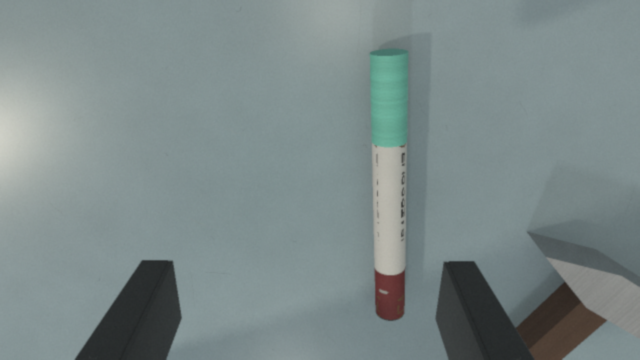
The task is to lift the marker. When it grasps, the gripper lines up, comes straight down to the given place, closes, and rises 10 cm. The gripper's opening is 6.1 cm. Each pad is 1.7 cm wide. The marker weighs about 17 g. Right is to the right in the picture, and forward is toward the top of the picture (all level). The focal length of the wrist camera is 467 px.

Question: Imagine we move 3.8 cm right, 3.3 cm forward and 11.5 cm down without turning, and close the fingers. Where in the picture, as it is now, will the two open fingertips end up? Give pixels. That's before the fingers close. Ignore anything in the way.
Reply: (329, 52) and (472, 53)

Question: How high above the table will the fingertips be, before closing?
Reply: 0.7 cm

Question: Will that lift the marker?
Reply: Yes.
